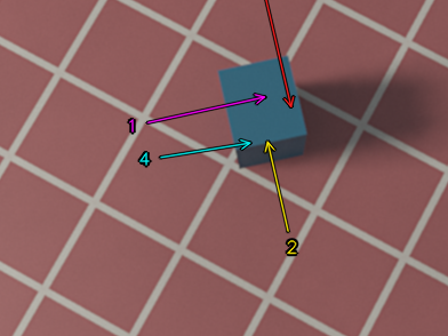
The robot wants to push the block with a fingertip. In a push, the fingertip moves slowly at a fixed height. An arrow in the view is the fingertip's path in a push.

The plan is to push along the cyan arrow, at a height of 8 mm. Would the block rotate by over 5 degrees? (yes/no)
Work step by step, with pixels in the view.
The push goes from [160, 157] to [249, 143].
In the view, it goes mostly right.
The center of mass is at [262, 115]. Projected to the push's height, it's at [262, 120].
The push's line passes below the center of mass.
Pushing right, below the center of mass, turns it counterclockwise.
Answer: yes
